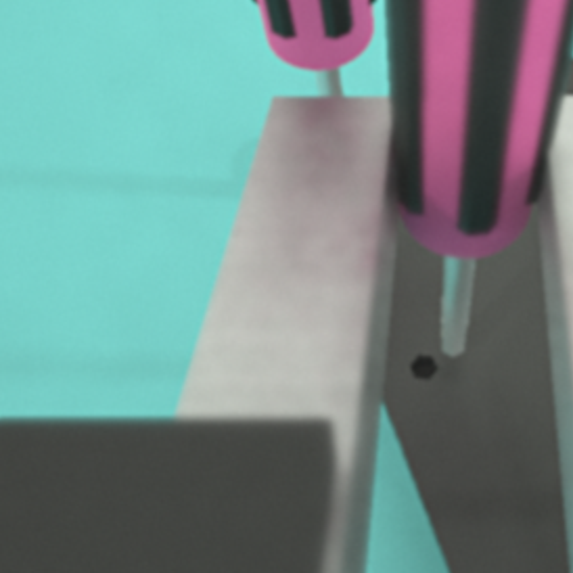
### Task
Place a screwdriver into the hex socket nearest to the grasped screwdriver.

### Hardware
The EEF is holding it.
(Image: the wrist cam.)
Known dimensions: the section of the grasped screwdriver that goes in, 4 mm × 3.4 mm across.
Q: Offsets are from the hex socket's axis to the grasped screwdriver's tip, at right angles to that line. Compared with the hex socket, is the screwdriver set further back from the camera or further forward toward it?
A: Further back
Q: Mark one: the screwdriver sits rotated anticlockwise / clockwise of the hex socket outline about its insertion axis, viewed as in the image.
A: clockwise
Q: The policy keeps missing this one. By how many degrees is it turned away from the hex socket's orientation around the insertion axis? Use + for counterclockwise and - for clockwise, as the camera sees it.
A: -23°
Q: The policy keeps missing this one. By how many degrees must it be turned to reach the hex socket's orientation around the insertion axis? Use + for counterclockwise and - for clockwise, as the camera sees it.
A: 23°
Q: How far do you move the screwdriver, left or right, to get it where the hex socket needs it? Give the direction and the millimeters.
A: 4.7 mm left
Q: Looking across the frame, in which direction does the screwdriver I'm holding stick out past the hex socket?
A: To the right.
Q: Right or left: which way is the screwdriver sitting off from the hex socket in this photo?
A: right
